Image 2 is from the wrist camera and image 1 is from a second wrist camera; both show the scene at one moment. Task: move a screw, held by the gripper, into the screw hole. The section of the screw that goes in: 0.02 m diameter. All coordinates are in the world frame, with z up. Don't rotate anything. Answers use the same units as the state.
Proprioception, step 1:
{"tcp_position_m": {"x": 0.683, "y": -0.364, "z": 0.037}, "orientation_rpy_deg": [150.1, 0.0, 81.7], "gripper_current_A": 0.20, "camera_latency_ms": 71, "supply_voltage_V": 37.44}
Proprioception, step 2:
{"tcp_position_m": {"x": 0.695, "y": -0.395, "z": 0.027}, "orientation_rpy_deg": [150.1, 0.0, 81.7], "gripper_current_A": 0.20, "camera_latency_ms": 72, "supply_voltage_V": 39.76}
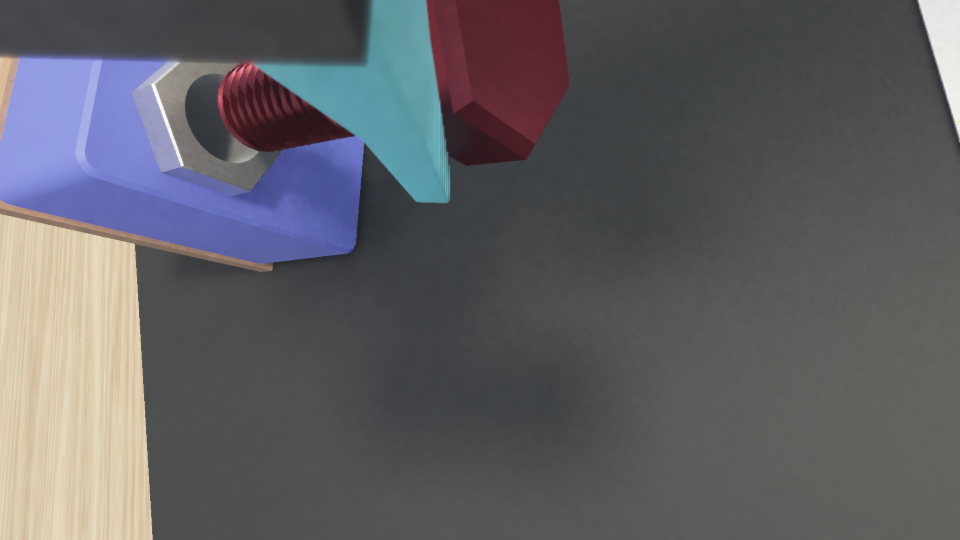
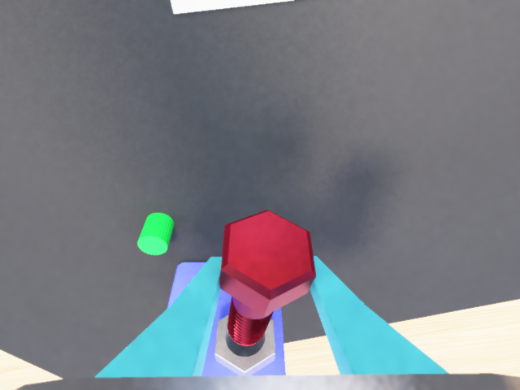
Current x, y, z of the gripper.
{"x": 0.695, "y": -0.395, "z": 0.027}
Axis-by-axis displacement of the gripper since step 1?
{"x": 0.012, "y": -0.031, "z": -0.010}
